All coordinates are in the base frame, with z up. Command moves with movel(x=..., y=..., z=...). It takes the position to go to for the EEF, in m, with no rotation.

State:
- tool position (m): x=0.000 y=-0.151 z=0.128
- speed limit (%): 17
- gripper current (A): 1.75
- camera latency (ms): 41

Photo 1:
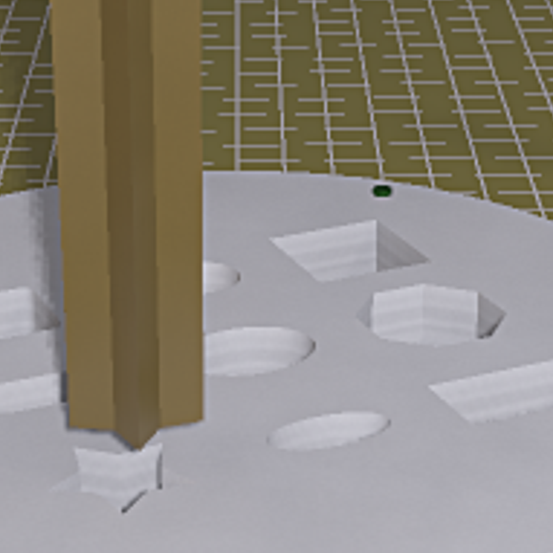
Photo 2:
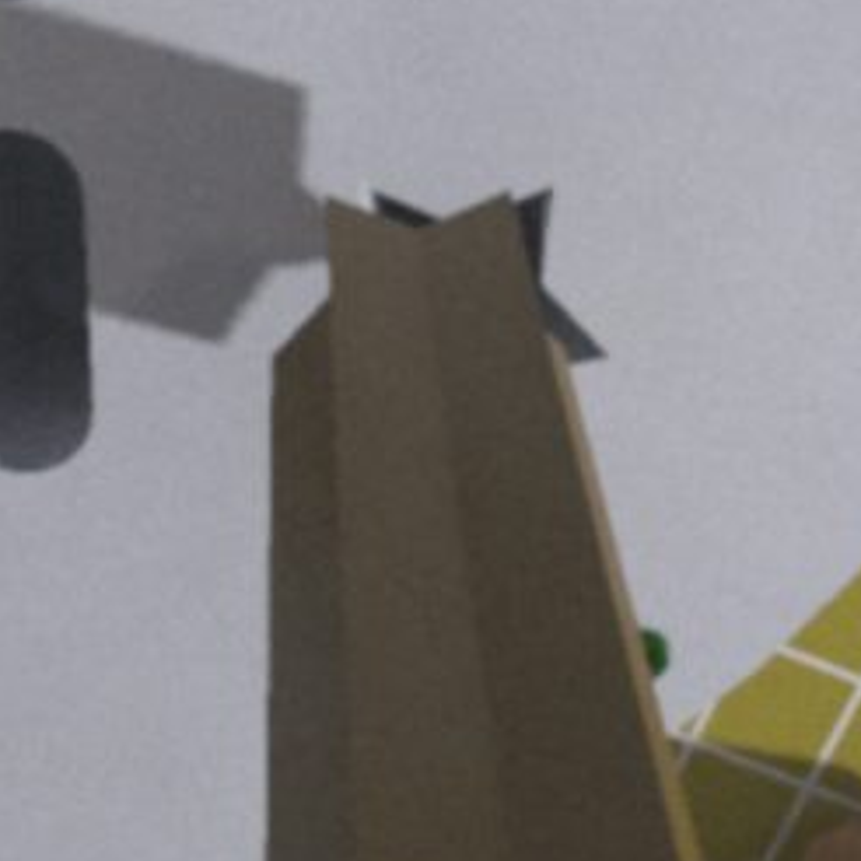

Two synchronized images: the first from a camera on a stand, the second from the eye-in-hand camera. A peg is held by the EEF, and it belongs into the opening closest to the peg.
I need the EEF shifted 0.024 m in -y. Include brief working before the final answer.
Now at x=0.000 y=-0.151 z=0.128
Move by x=0.000 y=-0.024 z=0.000
x: 0.000 + 0.000 = 0.000
y: -0.151 - 0.024 = -0.175
z: 0.128 + 0.000 = 0.128
=> movel(x=0.000, y=-0.175, z=0.128)
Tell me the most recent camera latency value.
41 ms
